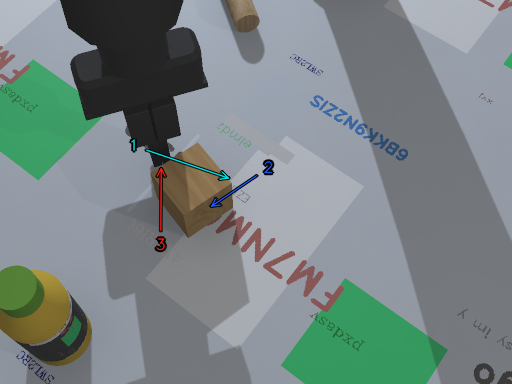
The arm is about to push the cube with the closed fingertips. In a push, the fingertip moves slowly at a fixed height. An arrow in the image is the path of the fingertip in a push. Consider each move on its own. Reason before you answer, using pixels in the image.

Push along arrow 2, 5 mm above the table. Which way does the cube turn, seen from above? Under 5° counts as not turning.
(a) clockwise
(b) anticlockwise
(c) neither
Center of mass: (193, 190)
Path: (256, 175) to (211, 206)
Looking along the push, its line passes 13 mm left of the center of mass.
Pushing on the left turns it clockwise.
Answer: a

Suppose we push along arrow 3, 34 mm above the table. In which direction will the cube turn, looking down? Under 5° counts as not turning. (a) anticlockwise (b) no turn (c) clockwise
Center of mass: (193, 190)
Path: (160, 230) to (161, 168)
Looking along the push, its line passes 24 mm left of the center of mass.
Pushing on the left turns it clockwise.
Answer: c
